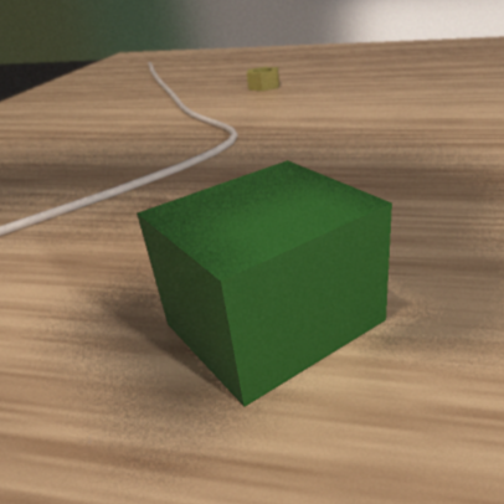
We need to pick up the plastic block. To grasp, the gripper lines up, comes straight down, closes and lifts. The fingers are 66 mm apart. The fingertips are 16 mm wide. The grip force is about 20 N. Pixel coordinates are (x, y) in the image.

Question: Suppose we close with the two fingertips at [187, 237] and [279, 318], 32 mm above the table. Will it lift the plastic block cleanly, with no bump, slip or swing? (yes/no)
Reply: yes
